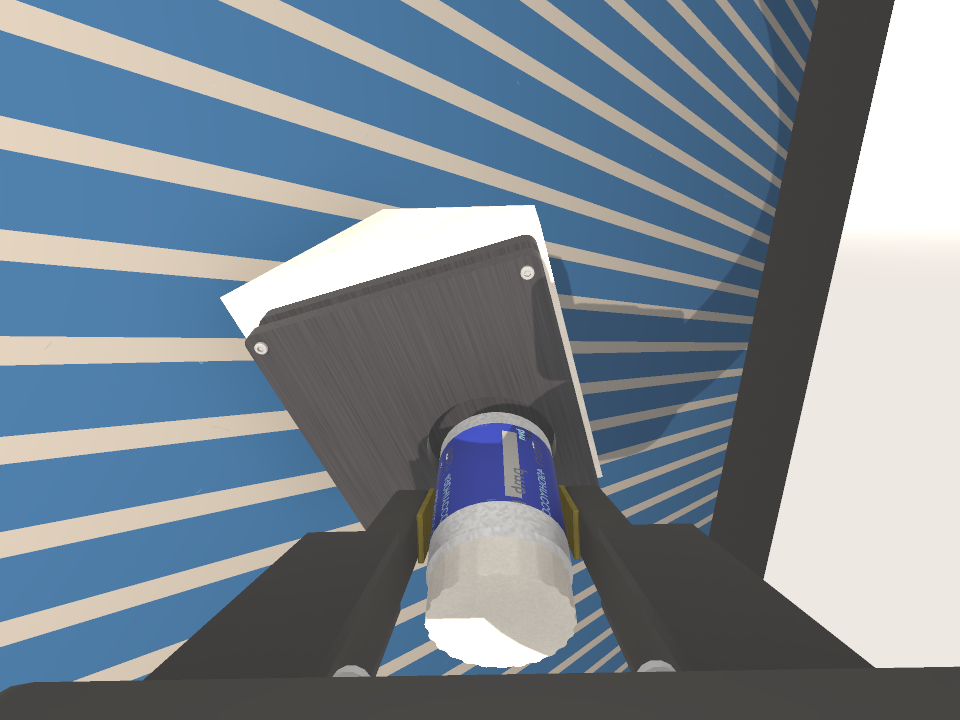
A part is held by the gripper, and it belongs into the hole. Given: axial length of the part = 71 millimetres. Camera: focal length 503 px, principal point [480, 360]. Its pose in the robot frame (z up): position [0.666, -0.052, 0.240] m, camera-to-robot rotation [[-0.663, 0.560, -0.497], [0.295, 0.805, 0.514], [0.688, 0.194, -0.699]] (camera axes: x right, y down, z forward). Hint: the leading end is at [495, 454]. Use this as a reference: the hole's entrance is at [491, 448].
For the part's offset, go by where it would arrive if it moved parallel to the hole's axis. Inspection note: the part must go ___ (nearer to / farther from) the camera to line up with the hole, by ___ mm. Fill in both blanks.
Farther from, 4.7 mm

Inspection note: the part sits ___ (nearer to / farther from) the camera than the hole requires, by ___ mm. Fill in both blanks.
Nearer to, 4.7 mm

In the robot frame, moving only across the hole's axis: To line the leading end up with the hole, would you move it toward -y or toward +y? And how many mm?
4.1 mm +y

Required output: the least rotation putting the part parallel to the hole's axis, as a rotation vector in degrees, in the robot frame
[-2, 1, 3]

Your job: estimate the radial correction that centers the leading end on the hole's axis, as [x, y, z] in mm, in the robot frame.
[1.9, 4.1, -2.0]

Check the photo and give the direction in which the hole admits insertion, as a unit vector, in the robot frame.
[-0.72, 0.00, -0.69]

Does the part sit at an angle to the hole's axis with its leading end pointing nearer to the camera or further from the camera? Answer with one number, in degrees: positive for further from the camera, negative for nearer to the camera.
4

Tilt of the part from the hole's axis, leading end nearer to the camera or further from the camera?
further

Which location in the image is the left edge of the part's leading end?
[445, 455]

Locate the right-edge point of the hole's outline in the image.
[556, 446]

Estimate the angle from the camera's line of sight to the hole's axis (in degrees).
43

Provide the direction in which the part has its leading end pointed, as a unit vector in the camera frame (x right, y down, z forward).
[0.01, -0.49, 0.87]

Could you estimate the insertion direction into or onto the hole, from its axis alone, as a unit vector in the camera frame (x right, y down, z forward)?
[0.00, -0.54, 0.84]

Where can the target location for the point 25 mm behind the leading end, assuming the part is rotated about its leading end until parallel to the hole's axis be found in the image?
[497, 504]

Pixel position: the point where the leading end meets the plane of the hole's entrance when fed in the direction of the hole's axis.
[495, 439]

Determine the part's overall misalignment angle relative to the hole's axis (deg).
4
